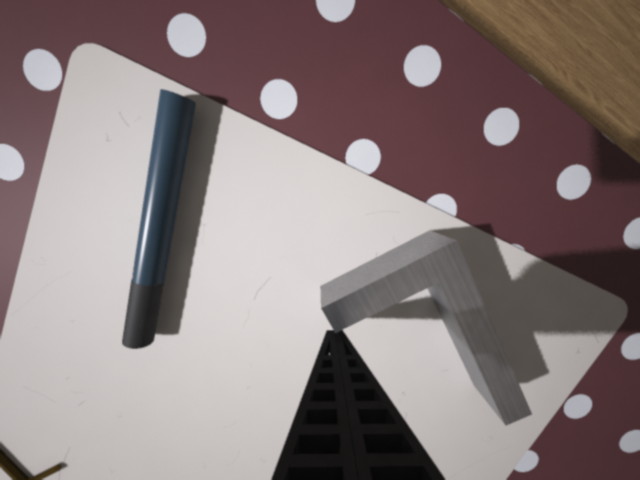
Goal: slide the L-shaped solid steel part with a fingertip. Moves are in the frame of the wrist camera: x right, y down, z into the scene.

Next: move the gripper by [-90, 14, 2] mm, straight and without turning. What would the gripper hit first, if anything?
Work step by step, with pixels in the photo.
Path of the gripper's tip: [334, 334] to [172, 358]
Height above the table: 21 mm to 21 mm
Nothing is in the way.
Answer: Nothing
